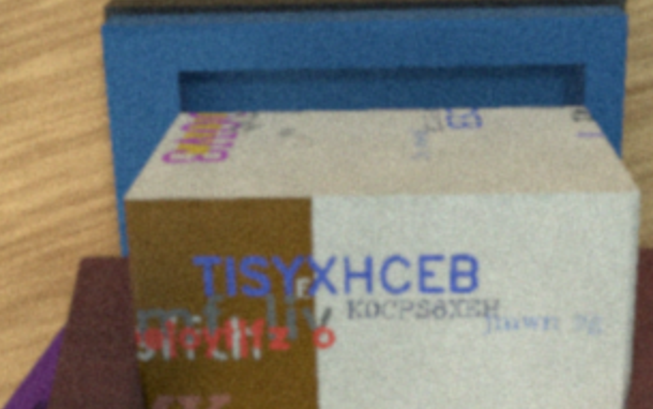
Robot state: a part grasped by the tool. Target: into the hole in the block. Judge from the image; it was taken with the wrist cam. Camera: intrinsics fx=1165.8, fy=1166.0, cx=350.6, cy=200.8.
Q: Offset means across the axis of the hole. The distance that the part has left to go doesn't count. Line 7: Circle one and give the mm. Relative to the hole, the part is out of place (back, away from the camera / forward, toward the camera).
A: Back, away from the camera, 1 mm
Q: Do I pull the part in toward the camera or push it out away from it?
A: Pull it in toward the camera, 1 mm.
